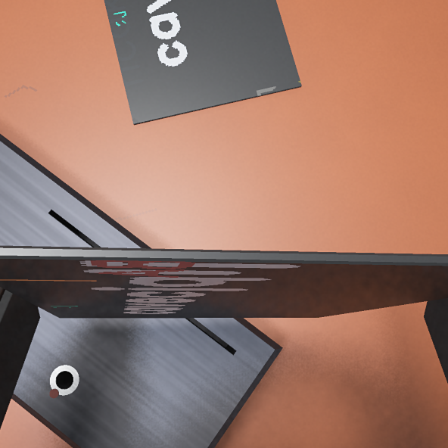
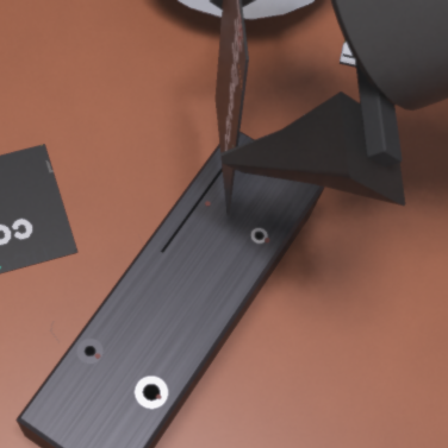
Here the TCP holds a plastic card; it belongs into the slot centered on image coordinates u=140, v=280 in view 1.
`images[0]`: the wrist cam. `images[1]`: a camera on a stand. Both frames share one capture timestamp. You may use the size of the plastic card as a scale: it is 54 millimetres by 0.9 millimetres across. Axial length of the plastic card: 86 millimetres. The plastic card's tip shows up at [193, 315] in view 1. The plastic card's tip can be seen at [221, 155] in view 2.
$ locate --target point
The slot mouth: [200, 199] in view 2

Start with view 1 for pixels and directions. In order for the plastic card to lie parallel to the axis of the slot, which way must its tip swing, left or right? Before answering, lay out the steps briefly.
Tip at [193, 315]
50 mm back along its center line: [238, 296]
If it were straight, that would be at [192, 315]
The difference has a component of 45.8 px right
At about 7.69 px/mm, that's 45.8 / 7.69 = 6.0 mm
Its back end leans asin(6.0 / 50) = 7° that way, so its tip points left
Answer: right

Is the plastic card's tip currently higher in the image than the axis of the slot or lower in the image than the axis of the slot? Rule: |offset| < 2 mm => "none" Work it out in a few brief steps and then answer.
Tip at [193, 315], slot at [140, 280]
Gap along the axis ≈ 12.9 mm
Pushed straight in, it lands at [193, 315]
Its miss has a component of 34.8 px down in the image
Scale that way ≈ 4.42 px/mm
Offset = 34.8 / 4.42 = 7.9 mm
Answer: lower

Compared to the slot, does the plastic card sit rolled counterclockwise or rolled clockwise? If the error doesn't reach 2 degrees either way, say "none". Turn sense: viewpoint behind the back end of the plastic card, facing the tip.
counterclockwise

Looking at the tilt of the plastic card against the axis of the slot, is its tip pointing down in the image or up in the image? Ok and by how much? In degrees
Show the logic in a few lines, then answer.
Tip at [193, 315]
50 mm back along its center line: [238, 296]
If it were straight, that would be at [192, 315]
The difference has a component of 19.3 px up in the image
At about 7.86 px/mm, that's 19.3 / 7.86 = 2.5 mm
Its back end leans asin(2.5 / 50) = 3° that way, so its tip points down in the image
Answer: down, 3 degrees
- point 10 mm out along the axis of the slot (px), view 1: [136, 278]
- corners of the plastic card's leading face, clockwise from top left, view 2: [215, 101], [217, 101], [229, 212], [226, 212]
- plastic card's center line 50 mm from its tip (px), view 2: [230, 68]
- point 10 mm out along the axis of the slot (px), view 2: [202, 188]
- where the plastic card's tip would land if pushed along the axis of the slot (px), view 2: [218, 170]
